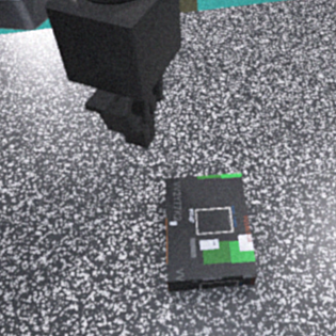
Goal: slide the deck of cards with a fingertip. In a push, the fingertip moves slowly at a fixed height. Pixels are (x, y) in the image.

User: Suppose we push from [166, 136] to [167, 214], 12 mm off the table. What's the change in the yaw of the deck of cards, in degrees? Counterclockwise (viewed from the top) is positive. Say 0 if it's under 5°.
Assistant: 28
